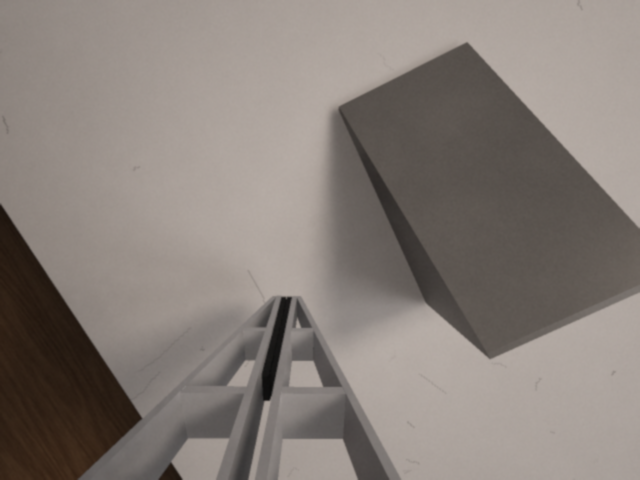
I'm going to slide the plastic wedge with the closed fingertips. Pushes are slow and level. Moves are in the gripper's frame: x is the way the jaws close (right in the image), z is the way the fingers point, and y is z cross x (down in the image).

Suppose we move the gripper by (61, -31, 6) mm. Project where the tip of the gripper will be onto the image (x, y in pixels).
(468, 218)

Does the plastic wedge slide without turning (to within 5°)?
Yes
